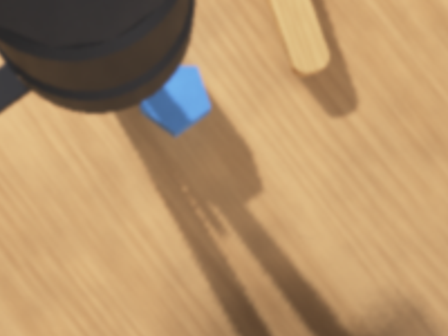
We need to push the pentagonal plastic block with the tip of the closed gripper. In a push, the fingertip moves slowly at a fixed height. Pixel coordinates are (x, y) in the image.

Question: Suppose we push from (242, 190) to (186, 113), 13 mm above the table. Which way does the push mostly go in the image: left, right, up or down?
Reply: up

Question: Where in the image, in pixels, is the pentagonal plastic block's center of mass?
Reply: (175, 99)

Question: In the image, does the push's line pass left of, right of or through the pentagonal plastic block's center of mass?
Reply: Through it

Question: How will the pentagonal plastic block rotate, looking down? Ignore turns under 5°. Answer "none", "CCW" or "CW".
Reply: none
